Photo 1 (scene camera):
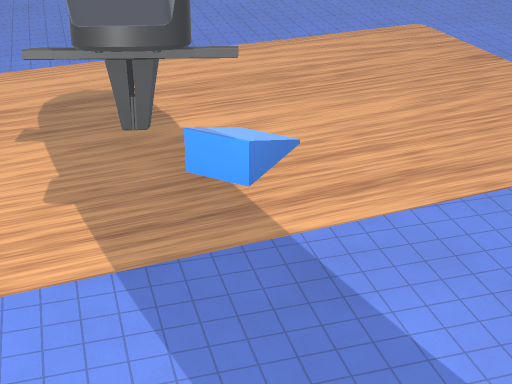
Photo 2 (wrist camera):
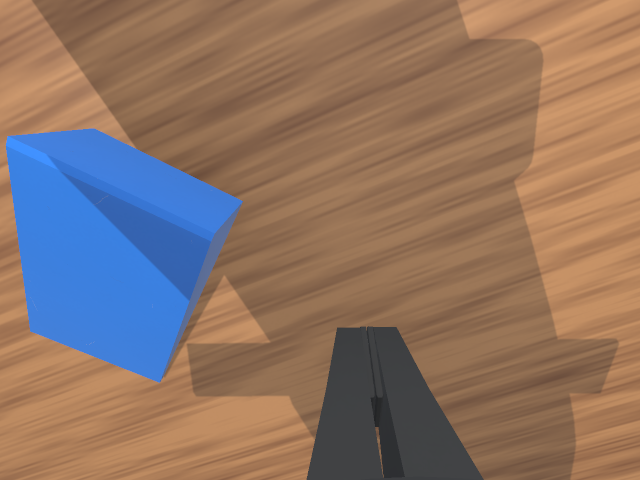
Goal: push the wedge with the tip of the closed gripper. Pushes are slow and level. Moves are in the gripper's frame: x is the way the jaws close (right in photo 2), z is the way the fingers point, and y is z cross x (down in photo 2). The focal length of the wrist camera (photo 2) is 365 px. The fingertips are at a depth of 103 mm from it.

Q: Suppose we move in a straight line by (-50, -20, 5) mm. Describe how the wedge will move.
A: It slides along with almost no turn.

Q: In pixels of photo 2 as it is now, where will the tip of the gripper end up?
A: (178, 277)

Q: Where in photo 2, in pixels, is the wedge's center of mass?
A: (125, 254)
